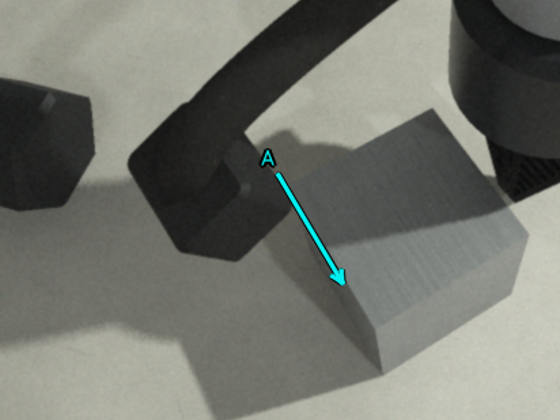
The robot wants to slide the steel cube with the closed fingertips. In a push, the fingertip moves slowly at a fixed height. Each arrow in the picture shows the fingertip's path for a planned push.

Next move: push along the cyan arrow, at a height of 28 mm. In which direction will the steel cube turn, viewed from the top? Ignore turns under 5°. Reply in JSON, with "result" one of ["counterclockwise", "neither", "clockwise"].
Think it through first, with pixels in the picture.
The push goes from (278, 174) to (342, 282).
In the picture, it goes mostly down.
The center of mass is at (407, 243).
The push's line passes left of the center of mass.
Pushing down, left of the center of mass, turns it counterclockwise.
Answer: {"result": "counterclockwise"}
